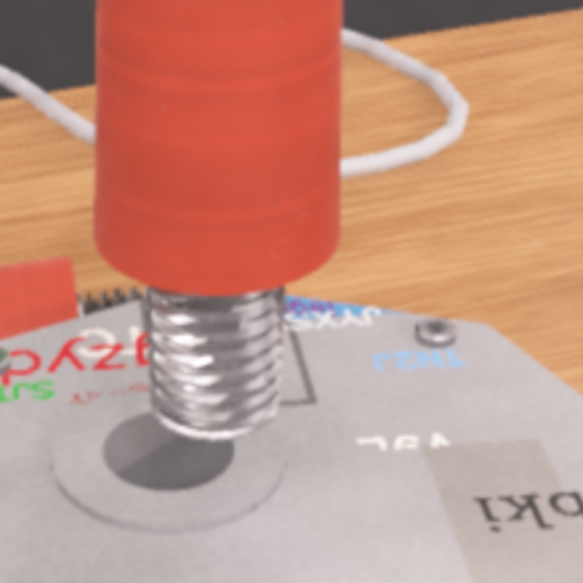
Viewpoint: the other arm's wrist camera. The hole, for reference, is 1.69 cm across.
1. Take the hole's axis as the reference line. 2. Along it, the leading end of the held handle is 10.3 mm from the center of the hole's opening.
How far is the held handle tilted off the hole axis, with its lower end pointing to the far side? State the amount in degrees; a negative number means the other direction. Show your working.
If it were straight, the held handle would be seen about 54° from end-on
It's seen about 54° from end-on
Its rear end leans 54 - 54 = 0°
=> 0
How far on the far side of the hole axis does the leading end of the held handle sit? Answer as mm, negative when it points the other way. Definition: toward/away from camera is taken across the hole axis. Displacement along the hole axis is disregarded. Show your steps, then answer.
Lower end at (214, 404), hole at (168, 449)
Gap along the axis ≈ 10.3 mm
Pushed straight in, it lands at (213, 471)
Its miss has a component of 22.3 px to the near side
Scale that way ≈ 4.9 px/mm
Offset = 22.3 / 4.9 = 4.6 mm
=> -4.6
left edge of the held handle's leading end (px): (154, 404)
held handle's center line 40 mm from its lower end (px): (217, 90)
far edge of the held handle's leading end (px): (213, 370)
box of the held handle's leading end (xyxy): [154, 370, 274, 440]
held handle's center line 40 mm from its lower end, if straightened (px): (218, 90)
